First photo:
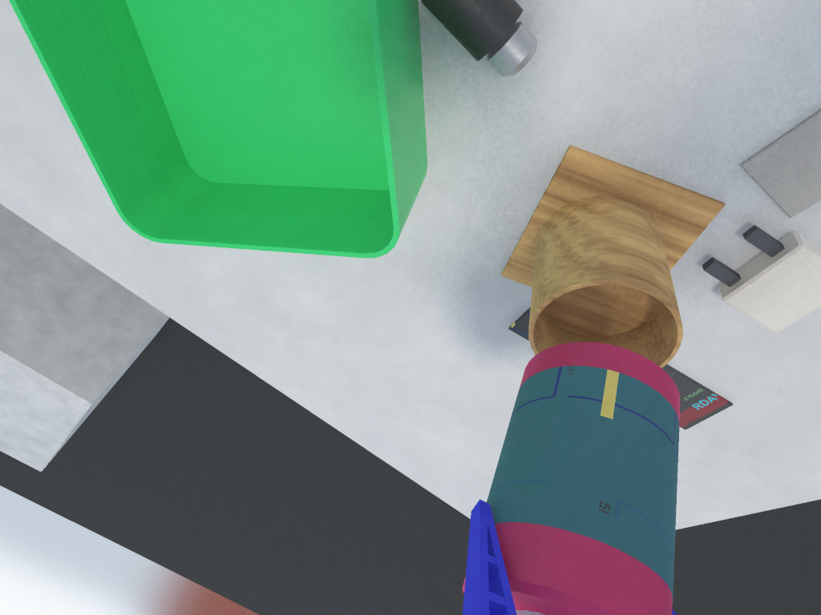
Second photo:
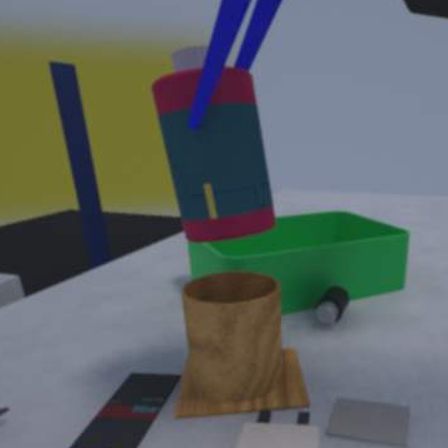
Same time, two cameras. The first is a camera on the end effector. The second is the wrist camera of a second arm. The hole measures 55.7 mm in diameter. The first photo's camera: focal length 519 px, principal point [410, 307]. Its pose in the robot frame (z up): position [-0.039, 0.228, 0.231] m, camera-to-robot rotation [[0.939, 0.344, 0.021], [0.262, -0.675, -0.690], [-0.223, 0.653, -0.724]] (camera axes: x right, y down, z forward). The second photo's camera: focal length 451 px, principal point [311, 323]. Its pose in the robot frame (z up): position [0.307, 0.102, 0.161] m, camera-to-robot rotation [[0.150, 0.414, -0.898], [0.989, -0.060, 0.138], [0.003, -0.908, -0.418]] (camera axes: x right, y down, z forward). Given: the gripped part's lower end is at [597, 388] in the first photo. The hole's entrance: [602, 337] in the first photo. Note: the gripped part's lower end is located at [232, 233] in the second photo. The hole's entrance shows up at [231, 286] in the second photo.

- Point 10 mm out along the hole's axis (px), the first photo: [603, 355]
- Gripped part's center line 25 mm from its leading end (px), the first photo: [588, 447]
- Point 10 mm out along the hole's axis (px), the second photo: [230, 270]
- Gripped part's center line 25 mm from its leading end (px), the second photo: [223, 190]
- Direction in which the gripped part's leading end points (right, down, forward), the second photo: [0.14, 0.93, 0.33]
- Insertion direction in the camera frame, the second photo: [0.00, 0.91, 0.42]
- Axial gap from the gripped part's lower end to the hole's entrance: 0.0310 m
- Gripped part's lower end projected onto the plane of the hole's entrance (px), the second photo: [235, 283]
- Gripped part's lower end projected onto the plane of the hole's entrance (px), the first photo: [594, 329]
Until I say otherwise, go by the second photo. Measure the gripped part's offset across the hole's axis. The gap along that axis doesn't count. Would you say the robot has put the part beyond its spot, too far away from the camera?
Yes
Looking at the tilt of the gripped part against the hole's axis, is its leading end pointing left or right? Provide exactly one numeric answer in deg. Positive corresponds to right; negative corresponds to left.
7
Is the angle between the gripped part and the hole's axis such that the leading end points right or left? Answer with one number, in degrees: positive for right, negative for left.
7
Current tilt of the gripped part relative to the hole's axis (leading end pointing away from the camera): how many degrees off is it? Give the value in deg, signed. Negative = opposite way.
-7
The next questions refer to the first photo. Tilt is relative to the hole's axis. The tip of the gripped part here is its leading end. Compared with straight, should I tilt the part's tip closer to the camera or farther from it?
Farther from the camera.
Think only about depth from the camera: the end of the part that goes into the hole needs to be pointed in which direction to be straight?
Away from the camera
